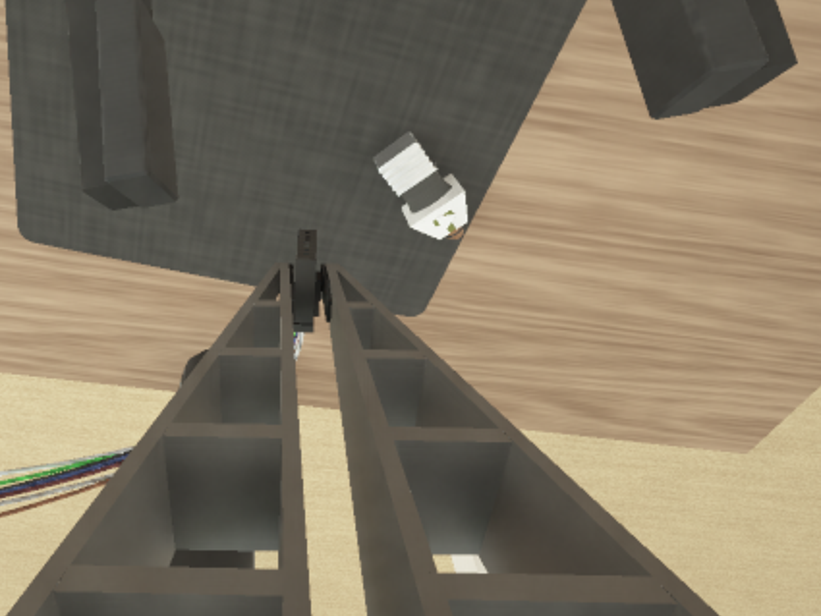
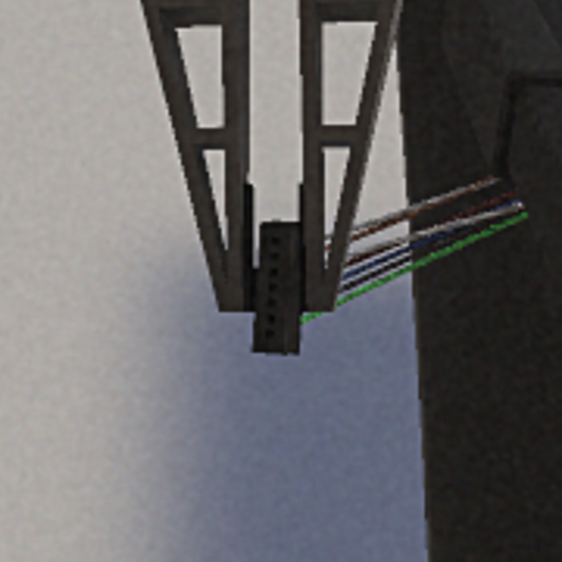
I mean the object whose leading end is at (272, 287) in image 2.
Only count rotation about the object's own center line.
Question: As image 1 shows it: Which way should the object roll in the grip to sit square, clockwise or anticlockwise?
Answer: Anticlockwise

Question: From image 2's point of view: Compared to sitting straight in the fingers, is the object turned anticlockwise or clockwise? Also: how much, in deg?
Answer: Clockwise, 4°

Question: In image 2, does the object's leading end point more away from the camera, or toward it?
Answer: Toward

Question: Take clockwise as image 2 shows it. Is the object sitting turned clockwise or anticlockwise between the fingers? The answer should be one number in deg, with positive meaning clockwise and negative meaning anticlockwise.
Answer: +4
